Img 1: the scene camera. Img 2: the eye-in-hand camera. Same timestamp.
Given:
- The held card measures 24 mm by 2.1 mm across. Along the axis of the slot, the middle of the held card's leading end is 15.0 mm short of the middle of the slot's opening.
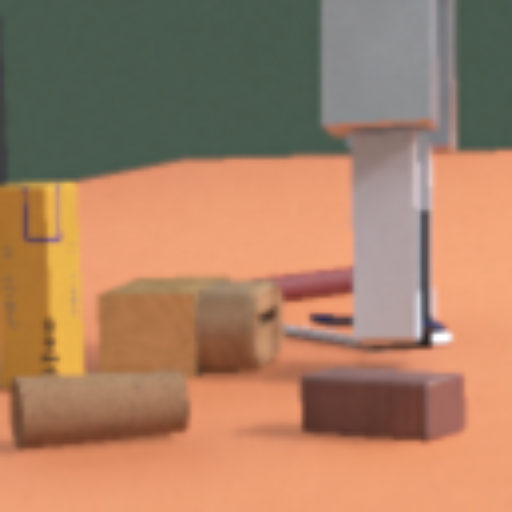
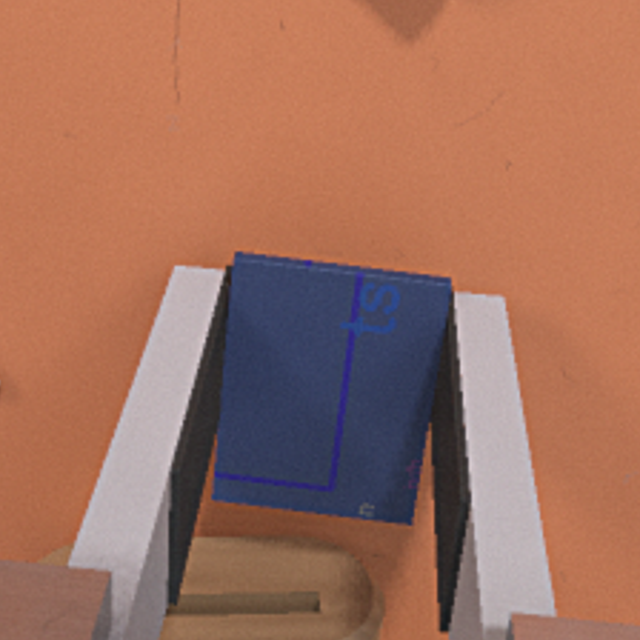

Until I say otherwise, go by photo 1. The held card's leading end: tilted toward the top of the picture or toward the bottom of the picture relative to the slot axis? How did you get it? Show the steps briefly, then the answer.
Leading end at x=317, y=320
30 mm back along its center line: x=433, y=326
If it were straight, that would be at x=433, y=318
The difference has a component of 7.4 px toward the bottom of the picture
At about 3.91 px/mm, that's 7.4 / 3.91 = 1.9 mm
Its back end leans asin(1.9 / 30) = 4° that way, so its leading end points toward the top of the picture
Answer: Up

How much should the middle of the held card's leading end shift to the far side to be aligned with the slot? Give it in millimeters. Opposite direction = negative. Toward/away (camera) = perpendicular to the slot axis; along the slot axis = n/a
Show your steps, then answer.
Photo 1: leading end at x=317, y=320, slot at x=267, y=316
Photo 2: leading end at x=312, y=508, slot at x=218, y=604
Let g be the gap along the axis, d the offset away from photo 1's camera, and s the offset downward in photo 1
s ≈ 1.1 mm
In photo 1 it looks 12.8 mm out along the axis: 0.98 g + 0.18 d = 12.8
In photo 2 it looks 10.6 mm across the axis (right is positive): -1.0 d + 0.04 s = 10.6
Solving: g = 15.0 mm, d = -10.6 mm
Answer: 10.6

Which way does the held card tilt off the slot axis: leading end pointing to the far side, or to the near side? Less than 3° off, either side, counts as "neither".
neither

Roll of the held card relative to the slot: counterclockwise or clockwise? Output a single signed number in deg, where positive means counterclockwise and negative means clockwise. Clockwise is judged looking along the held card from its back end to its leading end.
-10
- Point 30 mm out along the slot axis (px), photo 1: x=380, y=315
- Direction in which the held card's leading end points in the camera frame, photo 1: [-0.95, -0.06, 0.30]
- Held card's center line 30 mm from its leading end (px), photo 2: x=340, y=283
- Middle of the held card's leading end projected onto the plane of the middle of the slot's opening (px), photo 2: x=302, y=602
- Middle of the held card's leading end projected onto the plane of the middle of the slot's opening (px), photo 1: x=260, y=320

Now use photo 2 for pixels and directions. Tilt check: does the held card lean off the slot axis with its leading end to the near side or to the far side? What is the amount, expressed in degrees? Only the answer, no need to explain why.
Near side, 4°
